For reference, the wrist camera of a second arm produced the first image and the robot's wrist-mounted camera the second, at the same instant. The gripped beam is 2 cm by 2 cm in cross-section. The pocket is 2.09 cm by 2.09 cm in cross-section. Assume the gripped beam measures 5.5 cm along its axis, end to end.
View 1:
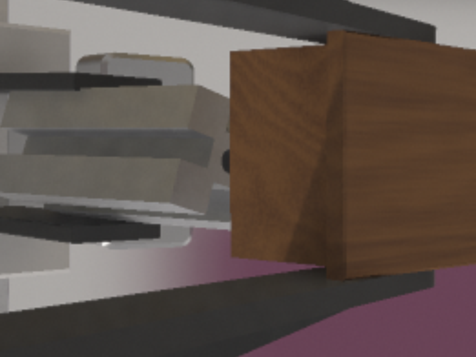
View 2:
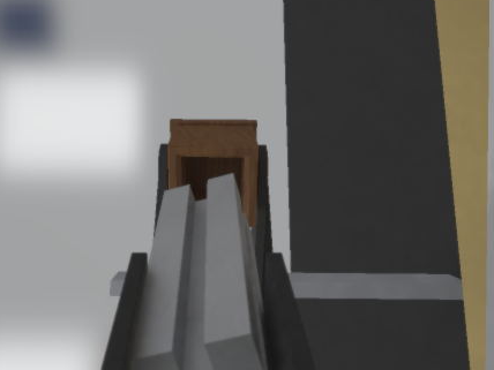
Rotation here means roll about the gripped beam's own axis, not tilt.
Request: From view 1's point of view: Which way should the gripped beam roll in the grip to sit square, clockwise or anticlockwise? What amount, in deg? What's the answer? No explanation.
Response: Anticlockwise, 17°

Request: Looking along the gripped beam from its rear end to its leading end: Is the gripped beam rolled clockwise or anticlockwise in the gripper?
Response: Anticlockwise

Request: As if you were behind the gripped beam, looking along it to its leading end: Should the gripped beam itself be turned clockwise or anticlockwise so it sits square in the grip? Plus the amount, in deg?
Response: Clockwise, 17°

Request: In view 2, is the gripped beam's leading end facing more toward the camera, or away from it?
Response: Away

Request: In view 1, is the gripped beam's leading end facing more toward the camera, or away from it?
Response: Toward

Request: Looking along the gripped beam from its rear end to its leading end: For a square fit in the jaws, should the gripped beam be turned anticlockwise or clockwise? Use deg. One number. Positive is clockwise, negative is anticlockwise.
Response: 17
